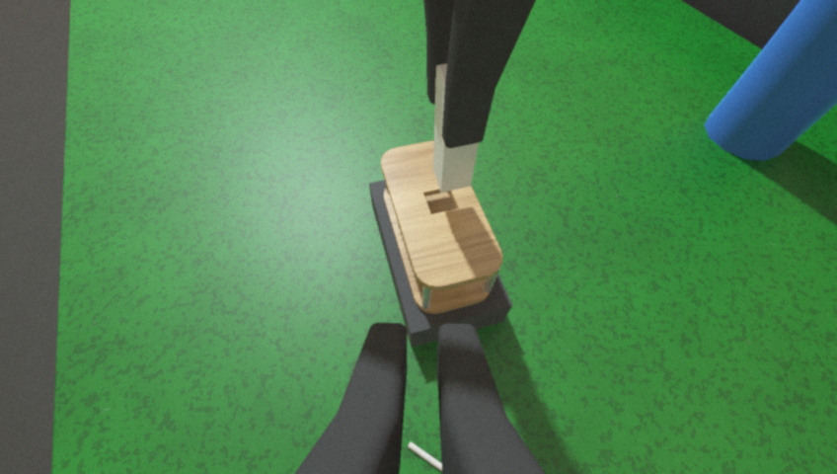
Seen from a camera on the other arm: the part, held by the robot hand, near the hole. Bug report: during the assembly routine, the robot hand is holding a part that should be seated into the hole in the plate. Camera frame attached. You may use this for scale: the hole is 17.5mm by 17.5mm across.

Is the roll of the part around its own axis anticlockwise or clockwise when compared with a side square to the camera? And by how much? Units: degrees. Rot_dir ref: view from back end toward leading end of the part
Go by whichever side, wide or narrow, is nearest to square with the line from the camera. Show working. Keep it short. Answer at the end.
Across its leading end, its midline runs from (438, 181) to (464, 175)
Square to the camera, that would run from (438, 177) to (464, 179)
So it's rolled about 21° anticlockwise
=> Anticlockwise, 21°

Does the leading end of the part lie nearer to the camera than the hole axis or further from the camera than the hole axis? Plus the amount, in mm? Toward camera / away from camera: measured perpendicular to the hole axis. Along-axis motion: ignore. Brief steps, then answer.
Leading end at (451, 178), hole at (440, 200)
Gap along the axis ≈ 18.8 mm
Pushed straight in, it lands at (448, 198)
Its miss has a component of 2.3 px further from the camera
Scale that way ≈ 1.28 px/mm
Offset = 2.3 / 1.28 = 1.8 mm
=> Further, 1.8 mm

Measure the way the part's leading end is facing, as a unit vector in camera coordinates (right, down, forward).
[0.02, 0.46, 0.89]

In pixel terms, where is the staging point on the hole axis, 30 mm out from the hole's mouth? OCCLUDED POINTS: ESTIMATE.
(444, 166)

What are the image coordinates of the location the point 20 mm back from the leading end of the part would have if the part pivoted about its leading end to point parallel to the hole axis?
(454, 153)

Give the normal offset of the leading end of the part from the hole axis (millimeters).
5.2 mm
